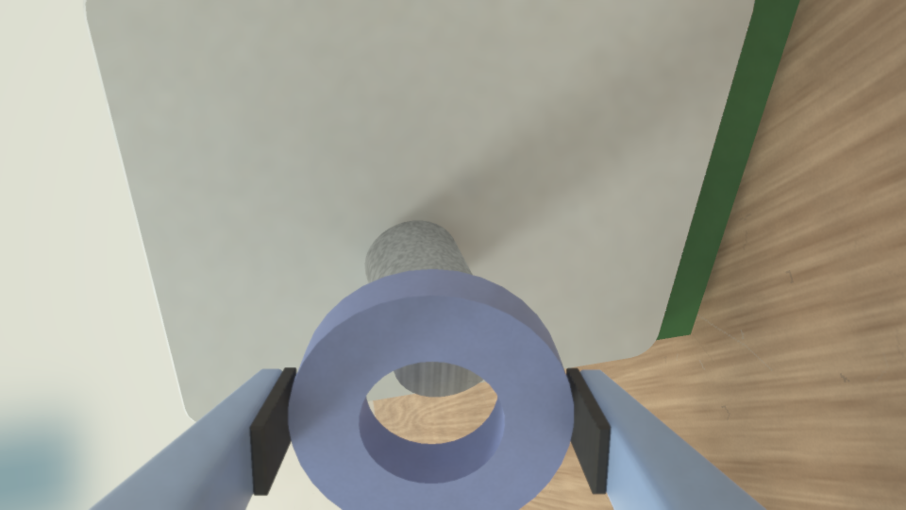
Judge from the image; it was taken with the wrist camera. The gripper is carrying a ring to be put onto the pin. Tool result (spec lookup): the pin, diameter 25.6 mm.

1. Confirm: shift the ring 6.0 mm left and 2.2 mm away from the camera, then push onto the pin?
Not yet. That move goes the wrong way. Tilt the ring's rear end 10° right and 16° away from the camera, pivoting on its leading end. Shift the ring 6.0 mm right and 2.2 mm away from the camera. Then guide it straight on.
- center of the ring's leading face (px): (432,388)
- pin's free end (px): (449,354)
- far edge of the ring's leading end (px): (464,488)
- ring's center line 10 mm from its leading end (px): (432,418)
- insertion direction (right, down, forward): [-0.27, -0.53, 0.80]
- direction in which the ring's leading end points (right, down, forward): [-0.03, -0.36, 0.93]
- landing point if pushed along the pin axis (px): (421,358)
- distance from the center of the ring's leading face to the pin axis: 6.4 mm
